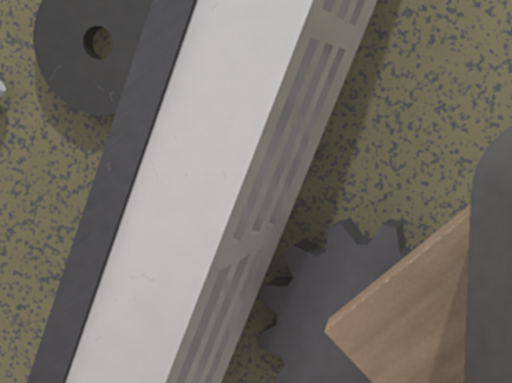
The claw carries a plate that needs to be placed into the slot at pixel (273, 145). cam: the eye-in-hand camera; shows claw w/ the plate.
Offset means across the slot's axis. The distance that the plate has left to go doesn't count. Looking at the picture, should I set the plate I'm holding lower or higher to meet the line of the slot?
higher
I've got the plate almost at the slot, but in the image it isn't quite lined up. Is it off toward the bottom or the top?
bottom
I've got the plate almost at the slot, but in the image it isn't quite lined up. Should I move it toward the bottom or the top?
top
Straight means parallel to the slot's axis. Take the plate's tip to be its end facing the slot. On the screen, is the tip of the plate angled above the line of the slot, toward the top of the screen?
Yes
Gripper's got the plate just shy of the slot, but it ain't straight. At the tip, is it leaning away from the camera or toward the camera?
Toward
